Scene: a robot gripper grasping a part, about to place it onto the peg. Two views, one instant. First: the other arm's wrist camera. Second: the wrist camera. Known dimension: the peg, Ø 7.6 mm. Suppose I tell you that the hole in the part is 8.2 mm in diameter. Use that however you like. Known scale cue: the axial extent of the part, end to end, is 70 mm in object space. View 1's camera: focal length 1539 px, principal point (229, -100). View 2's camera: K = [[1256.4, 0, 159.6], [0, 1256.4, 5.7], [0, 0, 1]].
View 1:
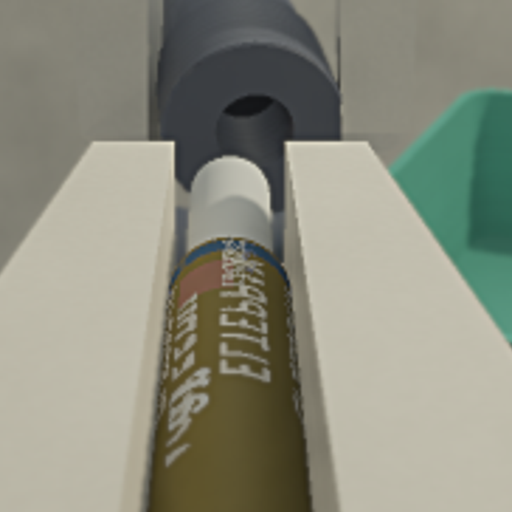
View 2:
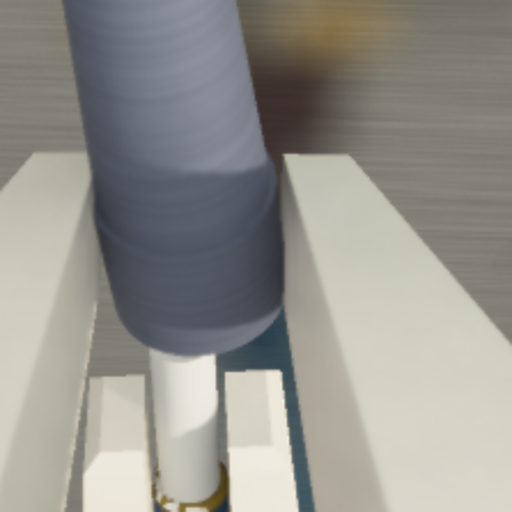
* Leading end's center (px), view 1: (255, 131)
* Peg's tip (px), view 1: (229, 195)
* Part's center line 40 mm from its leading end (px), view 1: (223, 4)
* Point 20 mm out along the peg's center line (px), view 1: (229, 134)
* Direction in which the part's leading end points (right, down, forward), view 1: [0.09, 0.26, -0.96]
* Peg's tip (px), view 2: (181, 338)
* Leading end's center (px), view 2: (200, 286)
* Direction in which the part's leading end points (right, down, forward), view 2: [0.14, 0.80, 0.59]
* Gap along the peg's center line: 11 mm
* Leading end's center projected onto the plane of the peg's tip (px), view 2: (204, 357)
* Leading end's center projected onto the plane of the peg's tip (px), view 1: (256, 164)
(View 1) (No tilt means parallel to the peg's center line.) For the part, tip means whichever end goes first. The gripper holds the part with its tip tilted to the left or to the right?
The tip is tilted to the right.
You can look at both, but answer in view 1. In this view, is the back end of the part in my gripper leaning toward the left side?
Yes
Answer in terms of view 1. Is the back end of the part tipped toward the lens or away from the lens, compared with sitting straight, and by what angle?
Toward the lens, 6.9°
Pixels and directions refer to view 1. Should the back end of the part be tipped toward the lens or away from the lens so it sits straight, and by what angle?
Away from the lens, 6.9°
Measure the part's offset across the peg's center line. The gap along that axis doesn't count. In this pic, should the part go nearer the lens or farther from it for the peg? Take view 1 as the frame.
Farther
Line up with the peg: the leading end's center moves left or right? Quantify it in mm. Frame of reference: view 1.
Left, 3 mm
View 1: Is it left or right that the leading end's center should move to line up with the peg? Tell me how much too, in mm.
Left, 3 mm
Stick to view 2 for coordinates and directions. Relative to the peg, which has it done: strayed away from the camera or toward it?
toward
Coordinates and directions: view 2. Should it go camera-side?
No.
